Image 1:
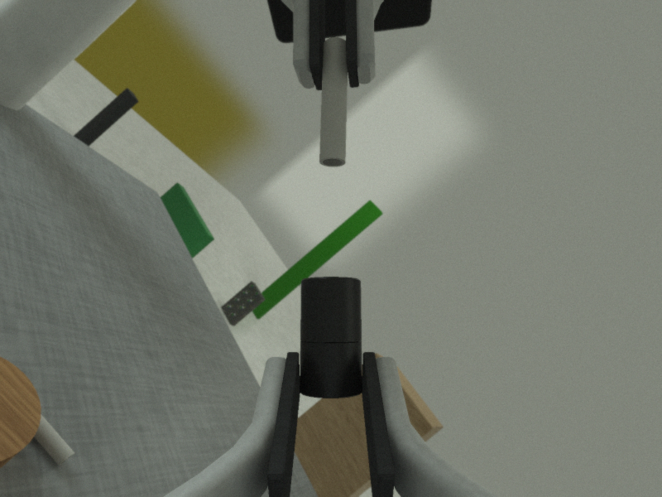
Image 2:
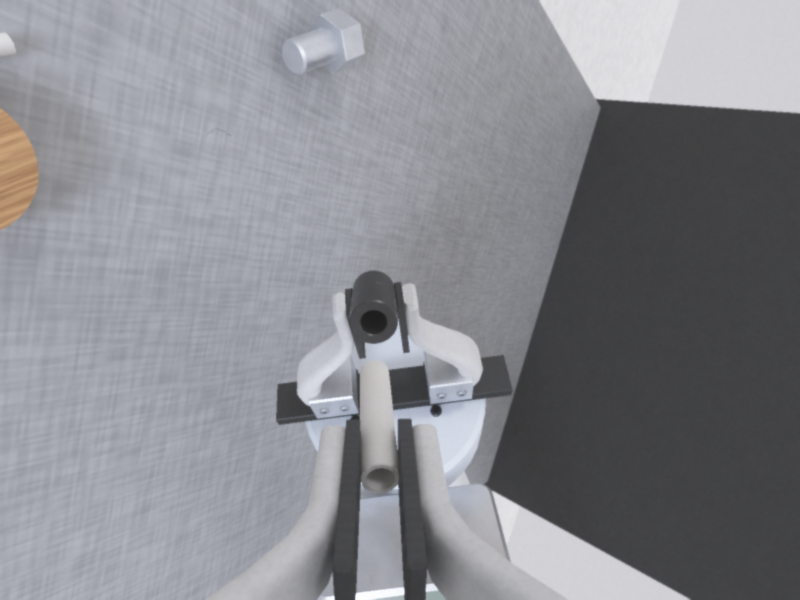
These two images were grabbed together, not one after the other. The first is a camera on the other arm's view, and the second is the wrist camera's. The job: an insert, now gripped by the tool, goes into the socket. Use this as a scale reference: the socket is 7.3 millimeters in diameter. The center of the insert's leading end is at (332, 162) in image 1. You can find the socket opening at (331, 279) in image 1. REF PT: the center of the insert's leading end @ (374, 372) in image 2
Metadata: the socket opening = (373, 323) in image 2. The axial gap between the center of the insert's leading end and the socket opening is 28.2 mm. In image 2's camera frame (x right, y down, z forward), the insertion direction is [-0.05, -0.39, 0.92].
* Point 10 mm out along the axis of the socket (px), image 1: (331, 235)
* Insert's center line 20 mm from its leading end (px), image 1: (334, 84)
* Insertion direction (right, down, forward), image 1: [0.00, 0.99, -0.17]
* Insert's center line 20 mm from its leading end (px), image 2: (377, 434)
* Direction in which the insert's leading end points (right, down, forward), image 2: [-0.08, -0.41, 0.91]
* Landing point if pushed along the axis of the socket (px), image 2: (374, 317)
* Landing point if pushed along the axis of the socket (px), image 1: (332, 280)
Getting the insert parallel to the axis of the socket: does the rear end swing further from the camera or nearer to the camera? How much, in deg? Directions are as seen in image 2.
1° nearer
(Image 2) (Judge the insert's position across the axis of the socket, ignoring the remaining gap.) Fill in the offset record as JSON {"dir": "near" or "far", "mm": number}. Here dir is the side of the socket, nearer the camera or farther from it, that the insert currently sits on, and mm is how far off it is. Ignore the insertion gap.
{"dir": "near", "mm": 2}
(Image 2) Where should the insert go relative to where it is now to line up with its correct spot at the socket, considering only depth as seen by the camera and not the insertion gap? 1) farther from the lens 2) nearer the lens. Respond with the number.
1
